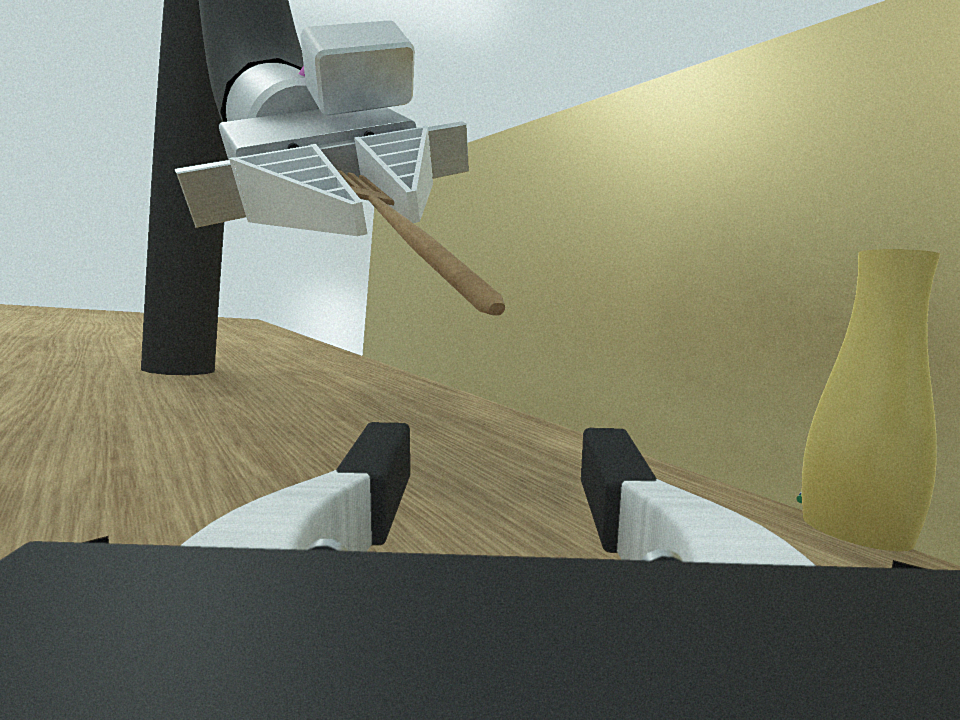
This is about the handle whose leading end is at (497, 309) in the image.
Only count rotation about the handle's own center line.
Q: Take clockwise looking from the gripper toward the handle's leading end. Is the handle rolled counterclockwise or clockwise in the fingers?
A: counterclockwise
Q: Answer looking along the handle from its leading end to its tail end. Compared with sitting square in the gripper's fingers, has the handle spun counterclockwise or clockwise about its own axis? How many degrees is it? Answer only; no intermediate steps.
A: clockwise, 22.6°
